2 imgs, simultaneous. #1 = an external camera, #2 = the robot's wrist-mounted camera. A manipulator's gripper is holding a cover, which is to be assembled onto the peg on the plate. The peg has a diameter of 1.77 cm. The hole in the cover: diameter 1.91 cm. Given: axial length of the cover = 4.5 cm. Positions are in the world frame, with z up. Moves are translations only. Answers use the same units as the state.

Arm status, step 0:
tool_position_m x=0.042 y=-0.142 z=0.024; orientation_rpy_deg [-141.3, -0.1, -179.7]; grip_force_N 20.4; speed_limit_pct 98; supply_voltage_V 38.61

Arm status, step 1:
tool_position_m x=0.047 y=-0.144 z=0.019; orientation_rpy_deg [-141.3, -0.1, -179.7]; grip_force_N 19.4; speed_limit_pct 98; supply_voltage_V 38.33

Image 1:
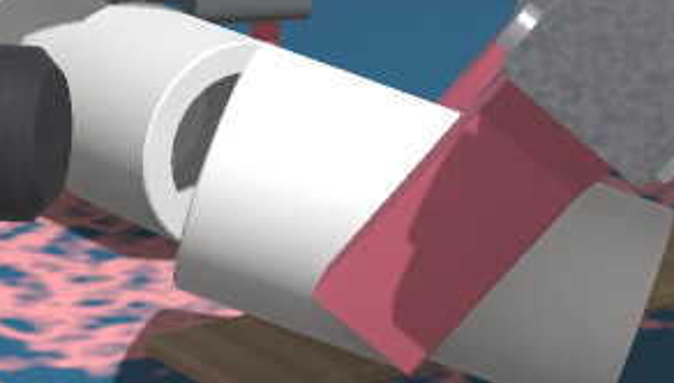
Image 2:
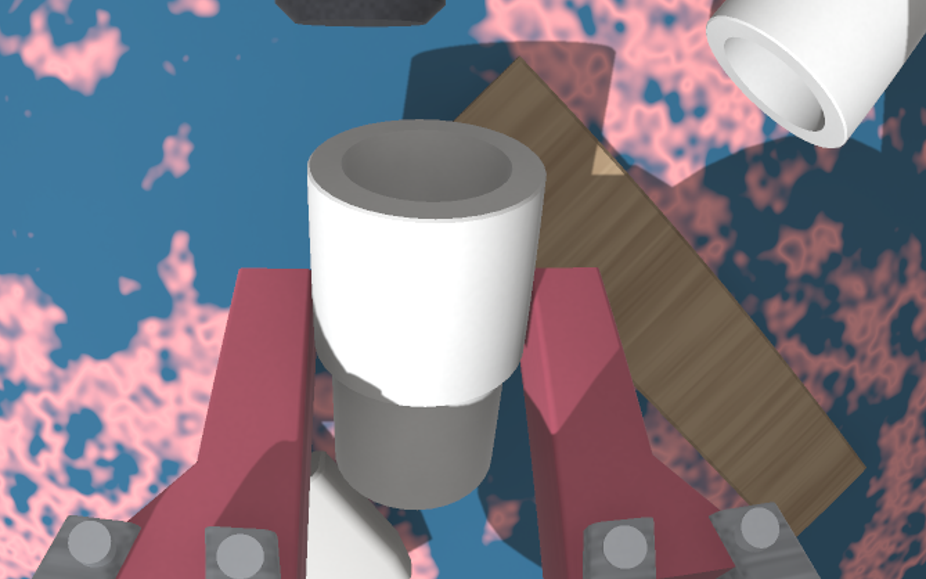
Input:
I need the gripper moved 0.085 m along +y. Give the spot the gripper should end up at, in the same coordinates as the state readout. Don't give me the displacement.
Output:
x=0.047 y=-0.059 z=0.019

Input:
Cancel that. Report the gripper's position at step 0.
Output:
x=0.042 y=-0.142 z=0.024
